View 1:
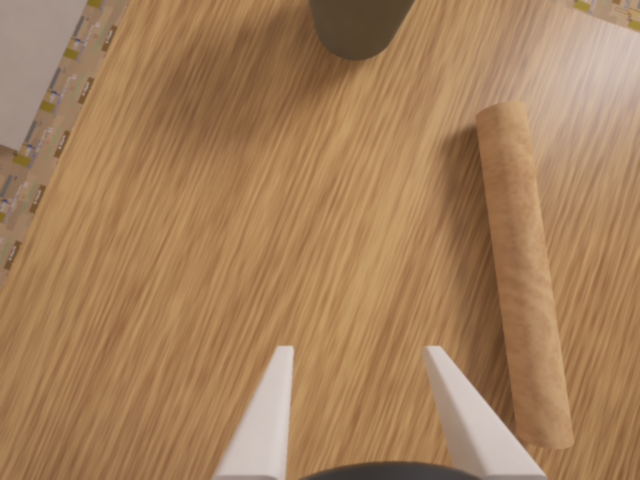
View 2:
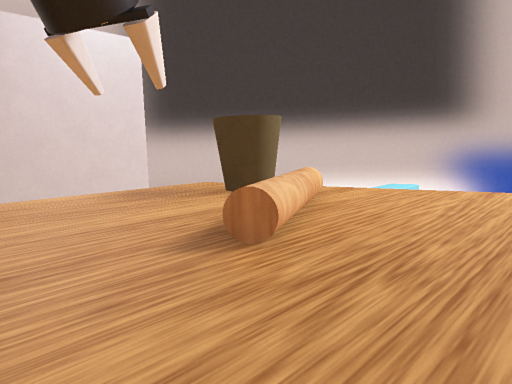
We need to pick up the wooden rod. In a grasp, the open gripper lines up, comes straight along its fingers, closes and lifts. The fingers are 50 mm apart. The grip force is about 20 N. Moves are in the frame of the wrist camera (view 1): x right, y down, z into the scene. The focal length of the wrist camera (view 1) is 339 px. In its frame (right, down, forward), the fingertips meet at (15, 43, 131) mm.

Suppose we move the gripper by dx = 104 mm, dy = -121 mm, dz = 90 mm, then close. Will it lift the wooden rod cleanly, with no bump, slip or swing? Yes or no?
Yes

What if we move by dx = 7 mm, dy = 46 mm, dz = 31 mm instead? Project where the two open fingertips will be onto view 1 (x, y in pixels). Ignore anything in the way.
(312, 425) and (417, 425)
